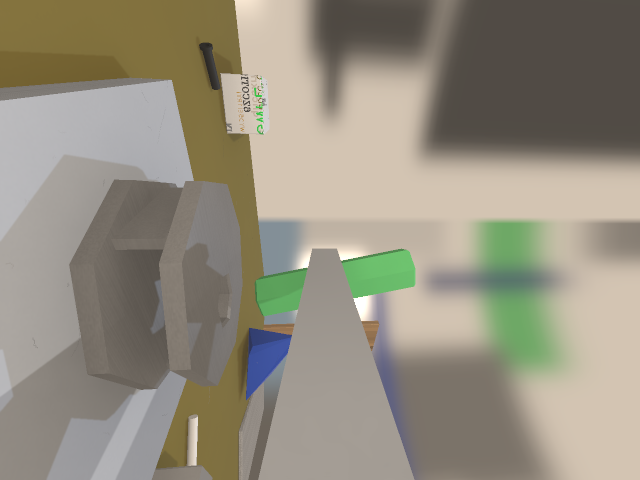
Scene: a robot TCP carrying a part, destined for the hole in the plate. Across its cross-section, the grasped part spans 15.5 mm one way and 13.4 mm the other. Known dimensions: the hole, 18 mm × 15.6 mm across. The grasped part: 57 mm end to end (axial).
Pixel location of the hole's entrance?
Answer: [225, 299]
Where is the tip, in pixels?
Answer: [260, 296]
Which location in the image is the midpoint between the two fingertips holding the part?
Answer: [324, 273]
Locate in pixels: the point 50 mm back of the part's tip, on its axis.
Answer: [392, 270]
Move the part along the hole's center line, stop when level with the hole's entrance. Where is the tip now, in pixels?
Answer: [228, 297]
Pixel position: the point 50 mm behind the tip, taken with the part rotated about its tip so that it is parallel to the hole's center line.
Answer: [390, 293]
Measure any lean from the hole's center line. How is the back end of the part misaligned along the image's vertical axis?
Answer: Tilted up
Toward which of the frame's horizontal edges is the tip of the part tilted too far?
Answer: Toward the bottom edge
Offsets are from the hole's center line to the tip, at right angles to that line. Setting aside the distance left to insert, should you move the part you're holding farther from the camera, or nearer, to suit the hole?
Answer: Nearer
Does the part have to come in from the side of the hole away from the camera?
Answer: Yes
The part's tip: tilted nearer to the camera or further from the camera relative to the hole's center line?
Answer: Further
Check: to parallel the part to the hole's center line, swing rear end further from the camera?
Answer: Yes
